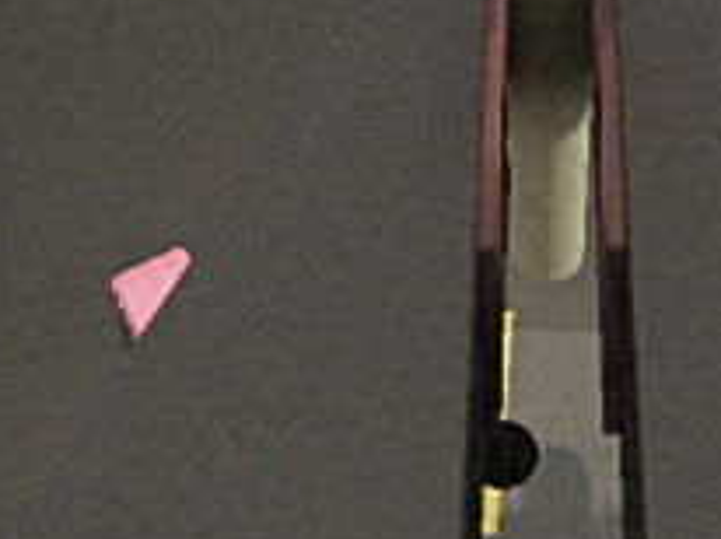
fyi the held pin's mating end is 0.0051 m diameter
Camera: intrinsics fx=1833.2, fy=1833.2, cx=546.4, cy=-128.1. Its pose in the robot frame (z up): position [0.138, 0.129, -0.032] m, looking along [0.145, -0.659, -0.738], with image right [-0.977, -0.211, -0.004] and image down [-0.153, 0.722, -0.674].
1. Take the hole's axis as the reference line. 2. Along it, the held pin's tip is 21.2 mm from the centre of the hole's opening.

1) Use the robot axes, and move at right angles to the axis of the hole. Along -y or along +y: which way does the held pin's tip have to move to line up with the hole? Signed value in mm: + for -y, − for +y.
-6.0
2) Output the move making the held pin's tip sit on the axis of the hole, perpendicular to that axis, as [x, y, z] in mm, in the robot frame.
[2.4, 6.0, 0.0]
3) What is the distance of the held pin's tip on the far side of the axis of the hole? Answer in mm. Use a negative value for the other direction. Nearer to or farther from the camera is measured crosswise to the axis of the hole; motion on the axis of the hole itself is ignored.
5.2
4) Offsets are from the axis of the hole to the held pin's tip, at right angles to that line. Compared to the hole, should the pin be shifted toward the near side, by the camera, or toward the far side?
Toward the near side, 5.2 mm.
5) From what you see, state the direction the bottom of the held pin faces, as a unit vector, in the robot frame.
[0.01, 0.00, -1.00]
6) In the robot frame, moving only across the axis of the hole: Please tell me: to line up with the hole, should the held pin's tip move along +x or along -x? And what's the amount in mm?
+x, 2.4 mm
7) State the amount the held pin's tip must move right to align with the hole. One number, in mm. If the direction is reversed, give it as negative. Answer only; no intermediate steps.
-3.7
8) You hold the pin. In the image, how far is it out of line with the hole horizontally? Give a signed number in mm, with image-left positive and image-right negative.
-3.7 mm
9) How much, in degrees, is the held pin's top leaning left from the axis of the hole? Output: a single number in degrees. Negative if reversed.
-1
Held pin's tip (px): (547, 250)
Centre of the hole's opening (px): (502, 454)
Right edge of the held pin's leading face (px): (583, 249)
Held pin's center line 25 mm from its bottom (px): (550, 34)
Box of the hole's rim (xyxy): [465, 419, 539, 489]
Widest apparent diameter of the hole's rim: 74 px
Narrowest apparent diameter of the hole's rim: 70 px
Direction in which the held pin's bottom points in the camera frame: [-0.01, 0.68, 0.74]
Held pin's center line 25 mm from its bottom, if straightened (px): (546, 34)
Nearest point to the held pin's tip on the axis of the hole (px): (495, 318)
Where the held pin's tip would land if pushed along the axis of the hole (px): (548, 390)
